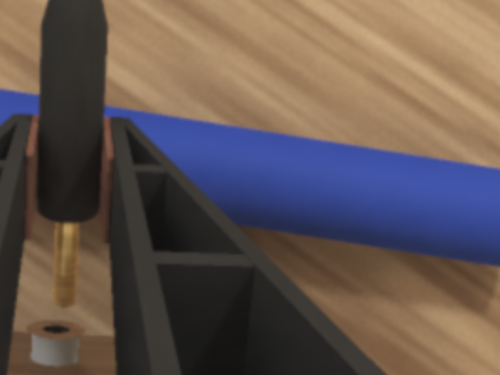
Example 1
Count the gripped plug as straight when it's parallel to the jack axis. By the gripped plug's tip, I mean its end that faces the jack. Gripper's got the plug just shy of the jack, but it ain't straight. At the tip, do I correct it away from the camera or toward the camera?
Toward

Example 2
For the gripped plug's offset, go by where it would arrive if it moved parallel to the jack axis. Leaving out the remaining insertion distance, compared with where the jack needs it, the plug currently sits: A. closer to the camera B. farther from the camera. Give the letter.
B

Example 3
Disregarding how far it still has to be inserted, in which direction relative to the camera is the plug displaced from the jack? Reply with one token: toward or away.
away

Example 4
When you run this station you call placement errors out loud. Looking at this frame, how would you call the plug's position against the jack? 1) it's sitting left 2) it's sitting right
2

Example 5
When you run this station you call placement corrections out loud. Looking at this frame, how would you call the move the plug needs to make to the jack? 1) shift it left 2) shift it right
1
